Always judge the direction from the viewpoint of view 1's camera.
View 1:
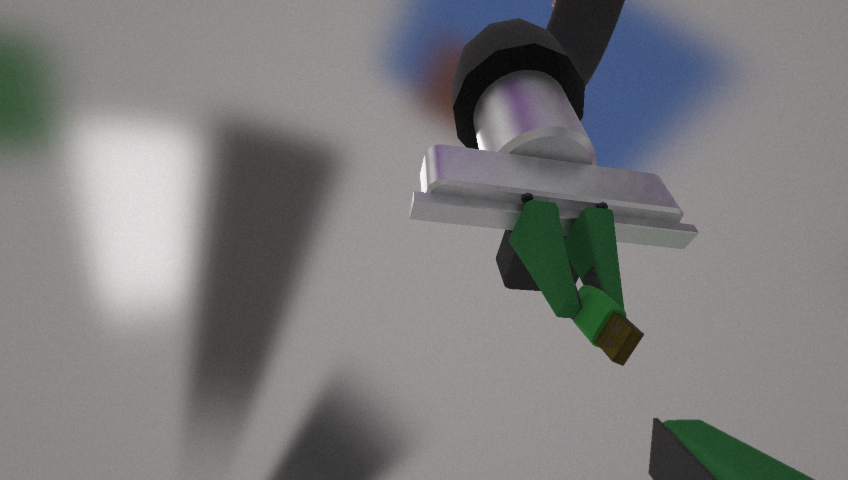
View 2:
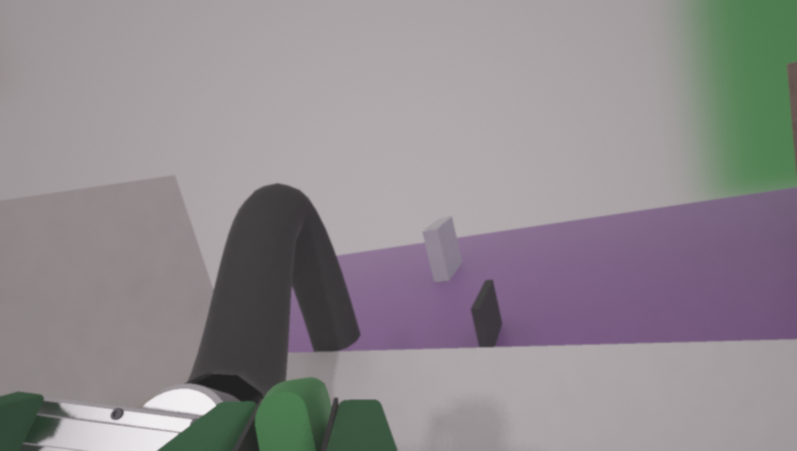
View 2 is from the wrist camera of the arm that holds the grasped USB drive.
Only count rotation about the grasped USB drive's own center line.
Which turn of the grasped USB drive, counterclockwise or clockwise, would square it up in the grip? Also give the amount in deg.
Counterclockwise, 17°
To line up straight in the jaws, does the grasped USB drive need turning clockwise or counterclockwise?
Counterclockwise
